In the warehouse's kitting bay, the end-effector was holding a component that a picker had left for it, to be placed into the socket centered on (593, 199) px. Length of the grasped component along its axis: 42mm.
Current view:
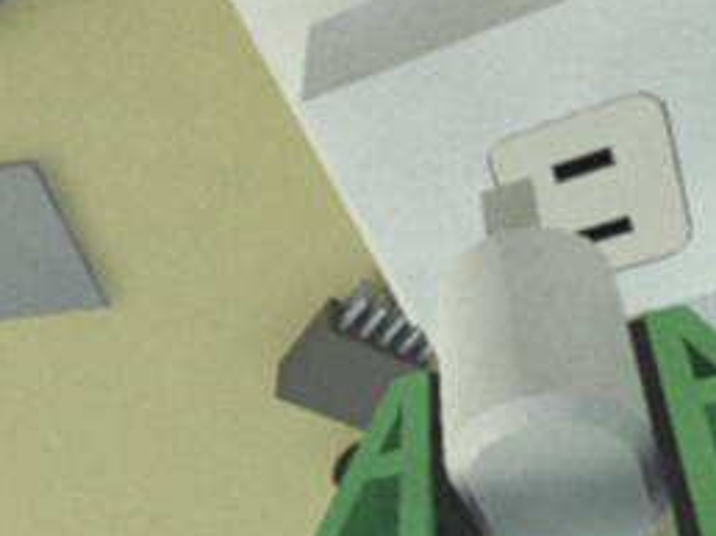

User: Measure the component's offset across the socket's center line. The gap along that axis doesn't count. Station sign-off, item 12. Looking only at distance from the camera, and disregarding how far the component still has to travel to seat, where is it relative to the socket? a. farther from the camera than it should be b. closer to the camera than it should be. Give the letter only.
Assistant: b

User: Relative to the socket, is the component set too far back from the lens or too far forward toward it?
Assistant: Too far forward toward the lens, 10.8 mm.

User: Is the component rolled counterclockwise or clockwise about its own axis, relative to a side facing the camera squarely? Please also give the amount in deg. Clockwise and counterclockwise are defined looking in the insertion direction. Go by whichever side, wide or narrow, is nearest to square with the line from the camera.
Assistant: counterclockwise, 8°

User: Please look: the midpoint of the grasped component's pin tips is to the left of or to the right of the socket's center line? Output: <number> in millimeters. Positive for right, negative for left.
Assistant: -9.9

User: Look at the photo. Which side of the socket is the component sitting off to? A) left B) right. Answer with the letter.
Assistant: A
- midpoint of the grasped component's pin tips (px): [520, 225]
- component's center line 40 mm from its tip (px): [560, 488]
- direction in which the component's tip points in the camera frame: [0.02, -0.75, 0.66]
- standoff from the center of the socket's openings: 14.8 mm
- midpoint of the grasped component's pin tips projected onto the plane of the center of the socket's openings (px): [510, 155]
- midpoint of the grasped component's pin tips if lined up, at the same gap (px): [610, 270]
